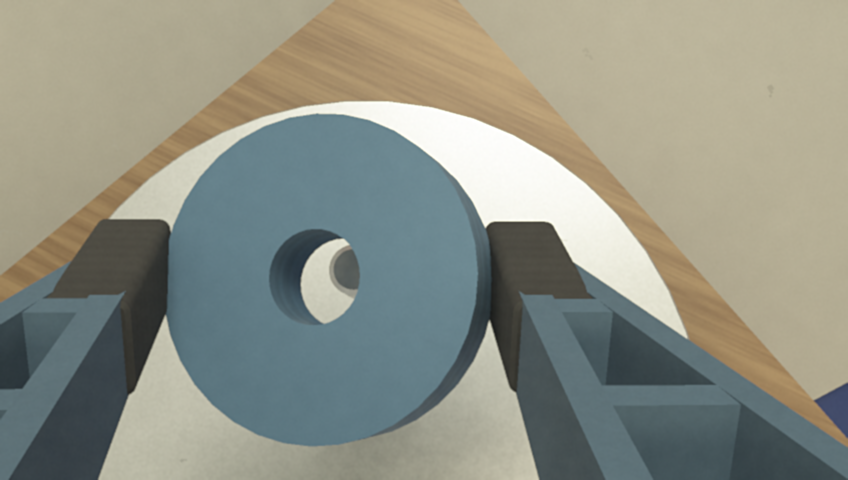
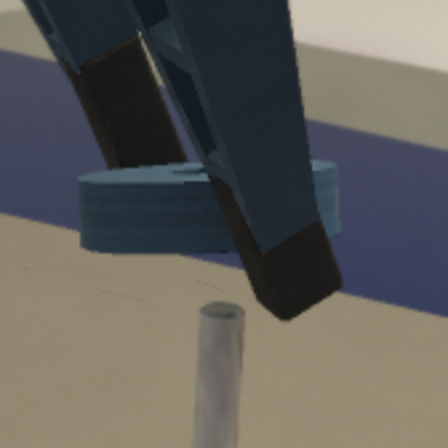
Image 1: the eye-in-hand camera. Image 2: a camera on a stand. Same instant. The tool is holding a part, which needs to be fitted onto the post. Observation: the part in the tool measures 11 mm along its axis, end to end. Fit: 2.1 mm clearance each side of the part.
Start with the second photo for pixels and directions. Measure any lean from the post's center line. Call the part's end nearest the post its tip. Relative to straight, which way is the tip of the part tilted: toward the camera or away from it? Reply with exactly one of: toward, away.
toward
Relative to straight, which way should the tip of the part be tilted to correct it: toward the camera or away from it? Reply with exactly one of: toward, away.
away
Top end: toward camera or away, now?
away
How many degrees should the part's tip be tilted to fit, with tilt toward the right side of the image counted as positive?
-6°
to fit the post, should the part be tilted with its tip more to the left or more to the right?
left
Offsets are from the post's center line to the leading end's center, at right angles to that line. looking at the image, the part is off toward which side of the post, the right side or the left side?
the left side
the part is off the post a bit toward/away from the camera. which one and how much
toward, 1.5 mm
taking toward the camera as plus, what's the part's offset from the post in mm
+1.5 mm
